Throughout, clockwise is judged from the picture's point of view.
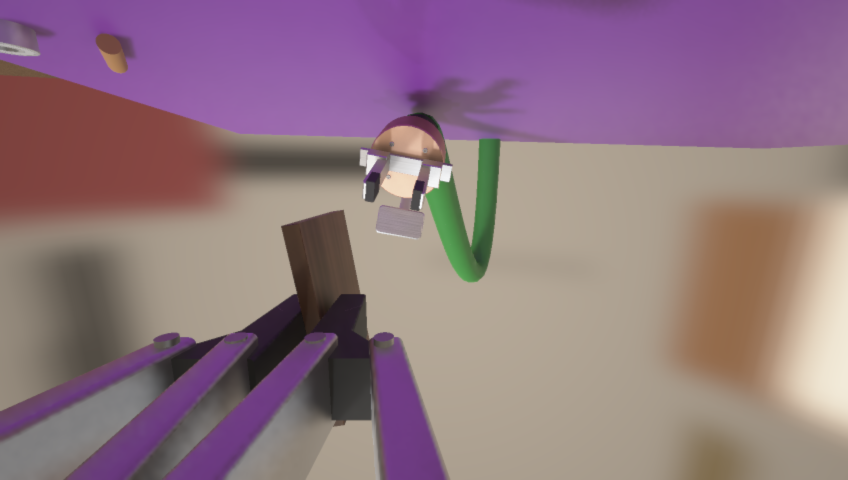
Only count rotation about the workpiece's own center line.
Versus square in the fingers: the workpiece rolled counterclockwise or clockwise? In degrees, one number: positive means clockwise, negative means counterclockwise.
-9
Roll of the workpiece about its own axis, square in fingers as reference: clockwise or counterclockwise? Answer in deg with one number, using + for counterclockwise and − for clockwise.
9
